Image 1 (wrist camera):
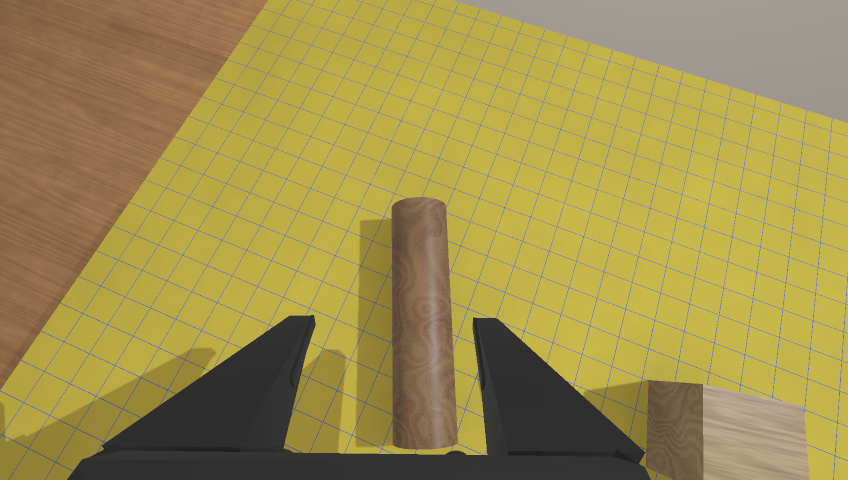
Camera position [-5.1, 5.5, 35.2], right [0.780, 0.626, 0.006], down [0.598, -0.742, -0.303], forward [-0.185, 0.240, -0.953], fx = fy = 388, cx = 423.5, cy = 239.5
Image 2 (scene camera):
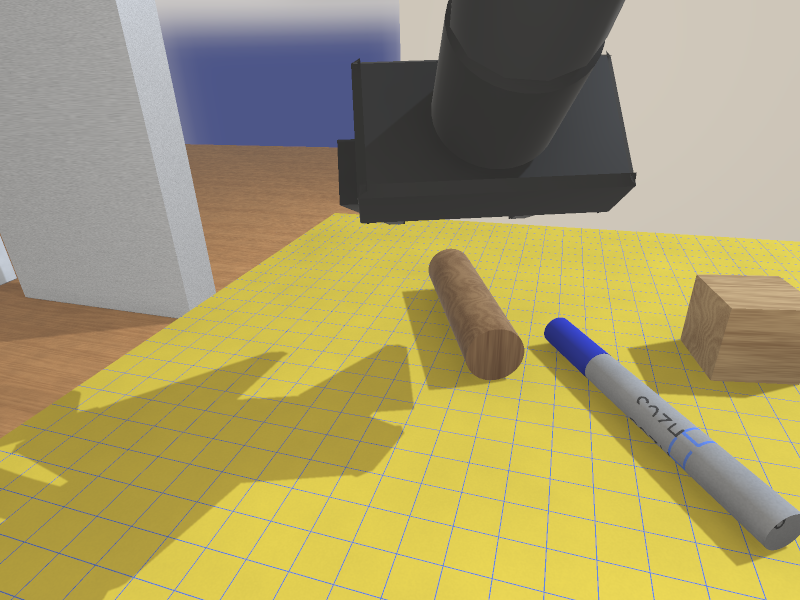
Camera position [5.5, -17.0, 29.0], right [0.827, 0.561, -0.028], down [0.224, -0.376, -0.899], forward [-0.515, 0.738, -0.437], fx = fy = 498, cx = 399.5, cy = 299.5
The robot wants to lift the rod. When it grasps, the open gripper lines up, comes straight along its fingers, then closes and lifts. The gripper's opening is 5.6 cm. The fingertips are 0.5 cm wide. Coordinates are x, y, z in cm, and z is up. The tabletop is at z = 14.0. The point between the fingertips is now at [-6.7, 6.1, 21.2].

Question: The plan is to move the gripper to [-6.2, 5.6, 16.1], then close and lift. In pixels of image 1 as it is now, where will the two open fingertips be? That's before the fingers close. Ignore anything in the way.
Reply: [343, 345] and [461, 347]

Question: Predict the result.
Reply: It's held firmly, and lifts cleanly.
